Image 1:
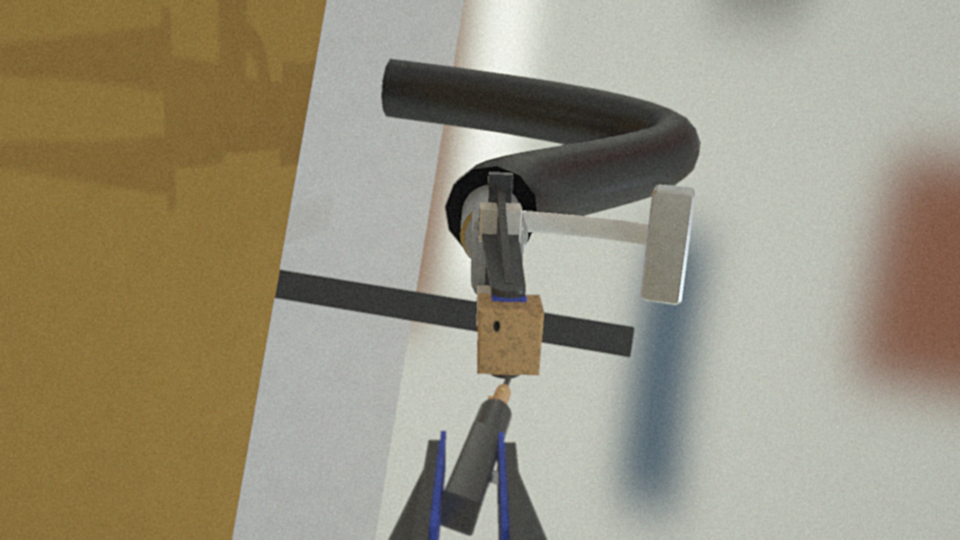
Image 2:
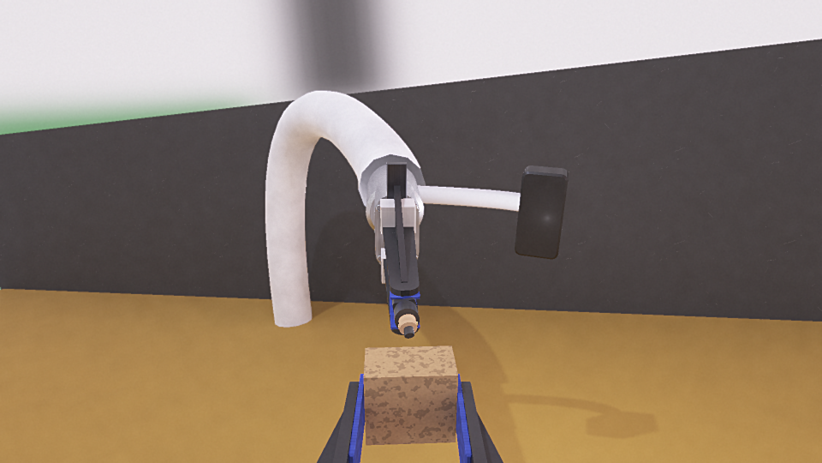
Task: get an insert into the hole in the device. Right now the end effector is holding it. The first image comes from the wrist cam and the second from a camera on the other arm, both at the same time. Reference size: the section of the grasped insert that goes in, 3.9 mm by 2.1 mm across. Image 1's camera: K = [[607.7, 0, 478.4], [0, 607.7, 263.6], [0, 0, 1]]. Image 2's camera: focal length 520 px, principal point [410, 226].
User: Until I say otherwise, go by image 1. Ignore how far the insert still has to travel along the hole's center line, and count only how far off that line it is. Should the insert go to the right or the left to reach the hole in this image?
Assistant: The left

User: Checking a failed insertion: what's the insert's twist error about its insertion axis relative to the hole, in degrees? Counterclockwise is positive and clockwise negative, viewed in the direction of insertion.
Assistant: -11°

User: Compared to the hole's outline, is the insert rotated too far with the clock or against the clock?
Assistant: with

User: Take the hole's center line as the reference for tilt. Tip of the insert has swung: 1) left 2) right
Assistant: 2

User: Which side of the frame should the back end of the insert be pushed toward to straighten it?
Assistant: Right

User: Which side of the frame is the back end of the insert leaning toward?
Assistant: Left

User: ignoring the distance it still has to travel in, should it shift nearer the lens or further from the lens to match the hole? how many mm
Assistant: nearer the lens, 5.7 mm

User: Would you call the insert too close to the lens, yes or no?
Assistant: No

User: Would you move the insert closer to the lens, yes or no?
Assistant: Yes

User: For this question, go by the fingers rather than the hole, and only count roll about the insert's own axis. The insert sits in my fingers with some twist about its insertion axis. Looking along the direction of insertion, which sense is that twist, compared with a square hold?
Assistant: Clockwise

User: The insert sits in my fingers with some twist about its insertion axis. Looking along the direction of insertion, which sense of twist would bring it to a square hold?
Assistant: Counterclockwise
